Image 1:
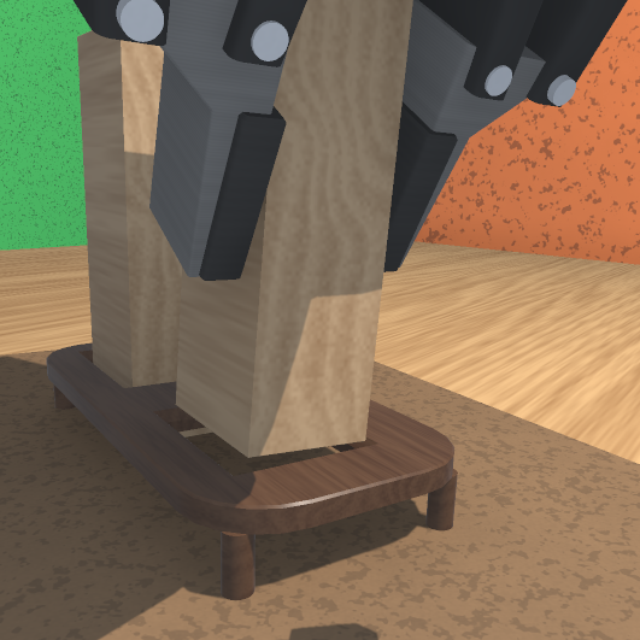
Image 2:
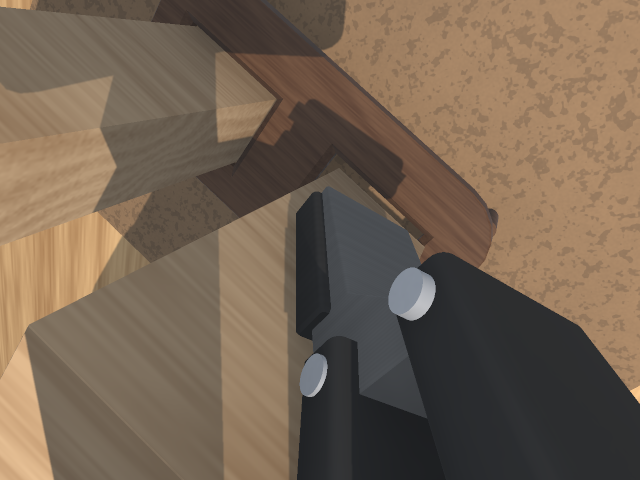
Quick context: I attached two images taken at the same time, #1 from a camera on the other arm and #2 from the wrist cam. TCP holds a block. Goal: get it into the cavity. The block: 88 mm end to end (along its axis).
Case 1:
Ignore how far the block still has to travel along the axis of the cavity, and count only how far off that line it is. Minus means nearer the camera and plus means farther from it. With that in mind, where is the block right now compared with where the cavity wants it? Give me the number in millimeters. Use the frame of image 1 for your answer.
-3 mm

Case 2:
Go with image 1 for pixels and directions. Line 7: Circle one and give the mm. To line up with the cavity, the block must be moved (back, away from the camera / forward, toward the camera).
Back, away from the camera, 3 mm

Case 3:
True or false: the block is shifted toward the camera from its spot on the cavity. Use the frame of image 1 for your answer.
True

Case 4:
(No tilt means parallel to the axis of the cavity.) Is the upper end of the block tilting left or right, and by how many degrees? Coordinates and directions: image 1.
Right, 3 degrees

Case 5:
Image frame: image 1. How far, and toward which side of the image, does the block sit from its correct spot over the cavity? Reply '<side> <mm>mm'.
right 1mm

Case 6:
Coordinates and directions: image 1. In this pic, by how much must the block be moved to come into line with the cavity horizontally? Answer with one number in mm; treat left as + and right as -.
+1 mm

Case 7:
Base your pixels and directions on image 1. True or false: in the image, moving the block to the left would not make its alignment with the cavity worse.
True

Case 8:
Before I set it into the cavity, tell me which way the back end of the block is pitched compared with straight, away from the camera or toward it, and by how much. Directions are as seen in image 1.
Away from the camera by 2°

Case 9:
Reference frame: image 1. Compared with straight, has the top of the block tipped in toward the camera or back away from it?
It has tipped 2 degrees back away from the camera.
